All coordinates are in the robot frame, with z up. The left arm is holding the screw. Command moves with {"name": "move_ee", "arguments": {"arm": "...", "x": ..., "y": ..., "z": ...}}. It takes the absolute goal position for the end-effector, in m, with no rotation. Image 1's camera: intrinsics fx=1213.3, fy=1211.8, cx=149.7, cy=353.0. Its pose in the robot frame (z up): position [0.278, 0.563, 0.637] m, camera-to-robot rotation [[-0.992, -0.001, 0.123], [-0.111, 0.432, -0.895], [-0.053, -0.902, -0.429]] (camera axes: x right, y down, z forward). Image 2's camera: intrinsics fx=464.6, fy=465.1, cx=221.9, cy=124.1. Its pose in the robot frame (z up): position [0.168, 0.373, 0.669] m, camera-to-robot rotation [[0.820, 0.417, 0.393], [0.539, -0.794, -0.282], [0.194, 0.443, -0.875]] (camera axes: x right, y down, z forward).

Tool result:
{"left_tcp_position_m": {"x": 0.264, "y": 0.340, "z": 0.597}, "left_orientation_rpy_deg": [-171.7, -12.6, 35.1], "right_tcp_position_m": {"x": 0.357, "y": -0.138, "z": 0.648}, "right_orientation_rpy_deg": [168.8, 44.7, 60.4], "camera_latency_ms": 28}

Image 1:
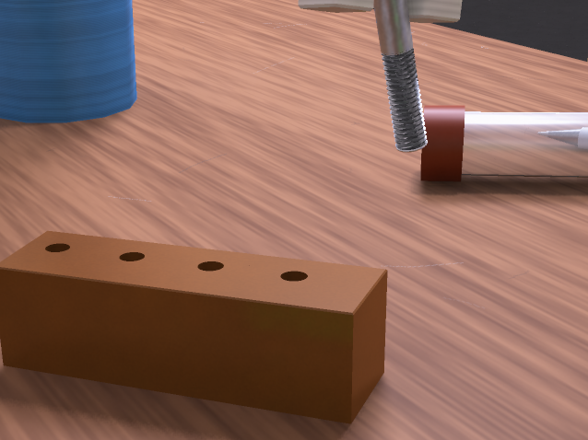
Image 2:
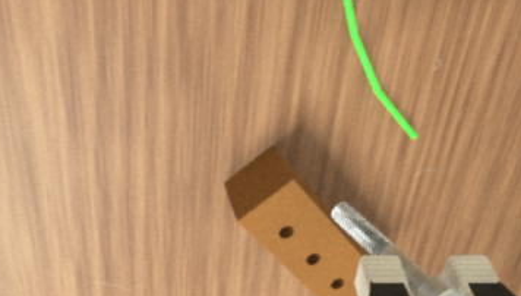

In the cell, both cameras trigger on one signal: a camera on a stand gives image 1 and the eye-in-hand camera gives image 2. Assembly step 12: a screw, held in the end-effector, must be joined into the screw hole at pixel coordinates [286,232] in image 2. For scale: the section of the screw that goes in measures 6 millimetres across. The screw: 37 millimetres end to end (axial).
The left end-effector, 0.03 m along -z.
{"name": "move_ee", "arguments": {"arm": "left", "x": 0.264, "y": 0.340, "z": 0.567}}
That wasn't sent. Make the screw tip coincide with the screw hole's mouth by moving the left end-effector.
{"name": "move_ee", "arguments": {"arm": "left", "x": 0.286, "y": 0.306, "z": 0.557}}
